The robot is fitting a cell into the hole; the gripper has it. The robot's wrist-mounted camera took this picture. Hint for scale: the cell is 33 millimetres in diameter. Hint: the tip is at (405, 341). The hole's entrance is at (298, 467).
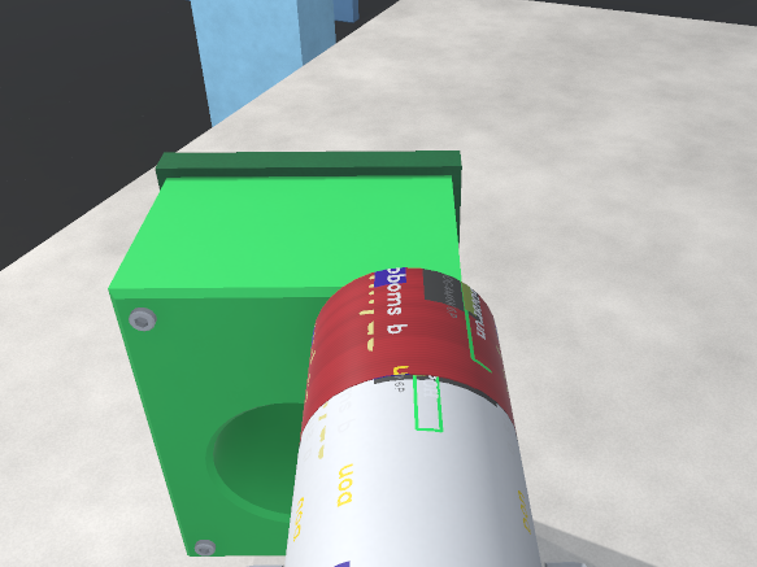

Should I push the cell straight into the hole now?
Not yet. Shift the cell 18 mm left and 39 mm away from the camera. Then guide it straight in.

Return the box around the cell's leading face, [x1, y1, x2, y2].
[313, 266, 496, 406]

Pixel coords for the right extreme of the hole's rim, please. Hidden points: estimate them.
(383, 473)

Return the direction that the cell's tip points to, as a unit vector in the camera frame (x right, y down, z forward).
[-0.03, -0.56, 0.83]

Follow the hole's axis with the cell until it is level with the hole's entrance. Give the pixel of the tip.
(405, 334)
